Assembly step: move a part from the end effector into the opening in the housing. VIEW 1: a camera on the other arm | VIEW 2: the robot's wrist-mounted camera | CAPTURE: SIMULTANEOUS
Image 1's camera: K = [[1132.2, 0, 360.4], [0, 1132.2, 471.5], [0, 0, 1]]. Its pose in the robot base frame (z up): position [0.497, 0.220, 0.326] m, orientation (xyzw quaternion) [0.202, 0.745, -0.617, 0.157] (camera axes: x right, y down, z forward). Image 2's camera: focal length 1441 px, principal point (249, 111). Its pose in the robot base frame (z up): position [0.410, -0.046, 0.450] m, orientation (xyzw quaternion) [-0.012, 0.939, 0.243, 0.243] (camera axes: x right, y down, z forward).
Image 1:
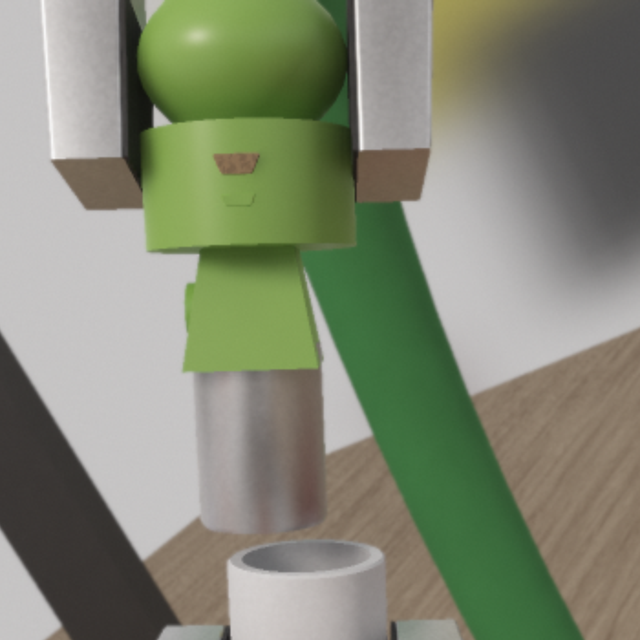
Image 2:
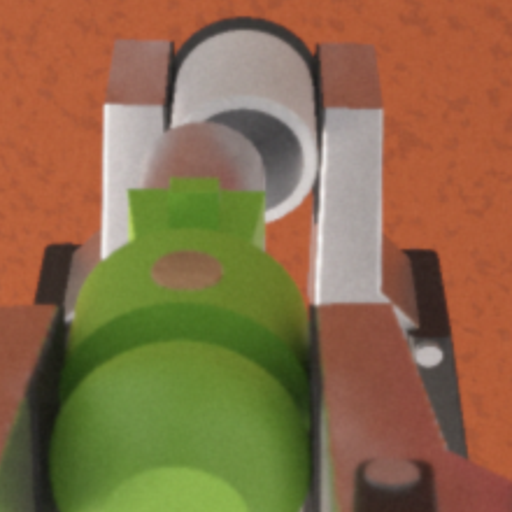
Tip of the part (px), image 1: (264, 521)
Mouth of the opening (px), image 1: (306, 556)
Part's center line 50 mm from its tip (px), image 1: (248, 164)
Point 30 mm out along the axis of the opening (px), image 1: (298, 347)
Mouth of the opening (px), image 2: (243, 163)
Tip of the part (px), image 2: (202, 173)
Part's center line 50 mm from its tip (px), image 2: (186, 385)
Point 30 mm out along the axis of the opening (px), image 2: (241, 275)
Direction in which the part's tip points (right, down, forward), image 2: [0.01, -0.46, 0.89]
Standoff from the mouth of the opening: 5.1 mm
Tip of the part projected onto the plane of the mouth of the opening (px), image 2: (204, 156)
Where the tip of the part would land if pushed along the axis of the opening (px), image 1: (266, 555)
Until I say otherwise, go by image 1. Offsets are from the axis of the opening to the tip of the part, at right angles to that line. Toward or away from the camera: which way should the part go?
Toward the camera
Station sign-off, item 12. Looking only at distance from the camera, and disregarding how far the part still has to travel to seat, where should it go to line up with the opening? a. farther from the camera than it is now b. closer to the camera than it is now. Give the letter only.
b
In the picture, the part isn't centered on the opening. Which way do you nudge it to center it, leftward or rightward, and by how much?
Rightward, 5.8 mm
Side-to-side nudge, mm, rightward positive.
5.8 mm
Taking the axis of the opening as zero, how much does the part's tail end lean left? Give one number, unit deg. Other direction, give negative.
0
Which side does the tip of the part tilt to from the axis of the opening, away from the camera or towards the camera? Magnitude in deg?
Towards, 1°
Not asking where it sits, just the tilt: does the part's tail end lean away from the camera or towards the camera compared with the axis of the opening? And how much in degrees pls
Away, 1°
